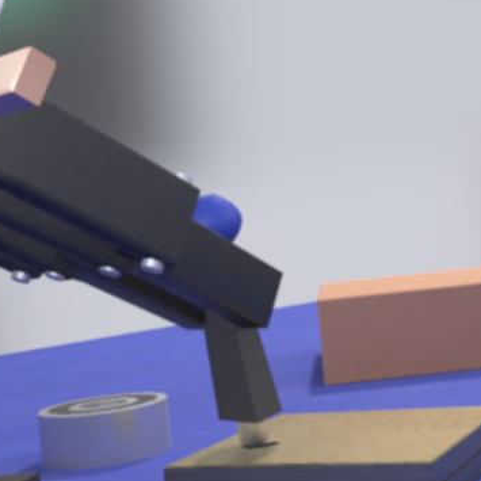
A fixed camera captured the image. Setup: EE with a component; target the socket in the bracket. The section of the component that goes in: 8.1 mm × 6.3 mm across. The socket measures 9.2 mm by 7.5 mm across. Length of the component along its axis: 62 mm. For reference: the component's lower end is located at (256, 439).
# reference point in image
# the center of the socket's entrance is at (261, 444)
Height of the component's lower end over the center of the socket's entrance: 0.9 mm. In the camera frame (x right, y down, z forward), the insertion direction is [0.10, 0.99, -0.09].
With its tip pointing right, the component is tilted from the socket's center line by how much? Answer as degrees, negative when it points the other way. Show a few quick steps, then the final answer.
Tip at (256, 439)
50 mm back along its center line: (210, 244)
If it were straight, that would be at (237, 238)
The difference has a component of 26.9 px left
At about 4.05 px/mm, that's 26.9 / 4.05 = 6.6 mm
Its upper end leans asin(6.6 / 50) = 8° that way, so its tip points right
Final answer: 8
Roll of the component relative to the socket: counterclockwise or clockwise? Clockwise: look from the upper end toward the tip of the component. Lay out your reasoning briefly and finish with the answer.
Across its tip, its midline runs from (247, 444) to (264, 434)
Matched to the socket, that would run from (250, 444) to (261, 434)
So it's rolled about 22° clockwise
Final answer: clockwise
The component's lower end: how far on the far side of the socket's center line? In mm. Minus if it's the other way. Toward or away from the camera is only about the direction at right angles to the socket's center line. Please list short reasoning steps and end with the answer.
Tip at (256, 439), socket at (261, 444)
Gap along the axis ≈ 0.9 mm
Pushed straight in, it lands at (256, 443)
Its miss has a component of 2.2 px away from the camera
Scale that way ≈ 0.73 px/mm
Offset = 2.2 / 0.73 = 3.0 mm
Final answer: 3.0
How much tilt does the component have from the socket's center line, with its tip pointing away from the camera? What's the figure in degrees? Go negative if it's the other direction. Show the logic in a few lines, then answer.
If it were straight, the component would be seen about 80° from end-on
It's seen about 72° from end-on
Its upper end leans 80 - 72 = 8° toward the camera, so its tip points away from the camera
Final answer: 8
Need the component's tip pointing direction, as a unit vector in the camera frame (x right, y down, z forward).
[0.22, 0.97, 0.07]
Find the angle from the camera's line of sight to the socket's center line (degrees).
80 degrees
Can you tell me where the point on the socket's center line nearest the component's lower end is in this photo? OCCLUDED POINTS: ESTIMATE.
(260, 441)
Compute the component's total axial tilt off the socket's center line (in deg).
11 degrees
